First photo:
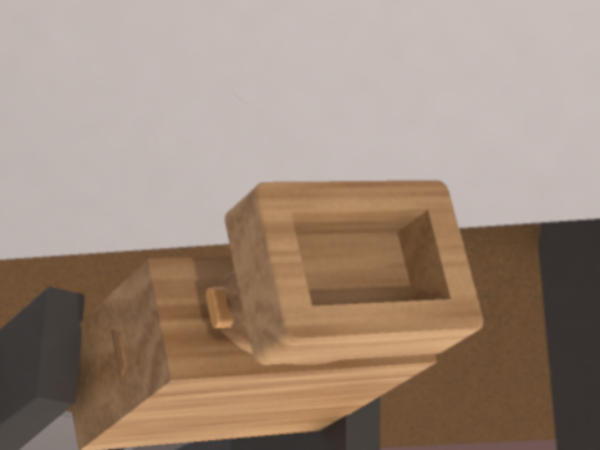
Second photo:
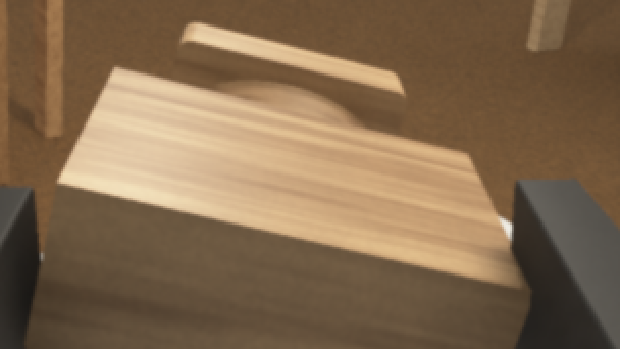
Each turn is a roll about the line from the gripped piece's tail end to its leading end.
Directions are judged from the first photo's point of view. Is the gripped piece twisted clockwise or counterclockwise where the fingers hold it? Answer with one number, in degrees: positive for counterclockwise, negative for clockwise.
+15

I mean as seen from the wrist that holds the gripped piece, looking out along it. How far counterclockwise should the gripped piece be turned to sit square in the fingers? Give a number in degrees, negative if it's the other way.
+15

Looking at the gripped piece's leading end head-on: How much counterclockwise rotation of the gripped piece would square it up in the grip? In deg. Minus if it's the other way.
-15

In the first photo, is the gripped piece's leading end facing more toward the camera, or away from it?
toward
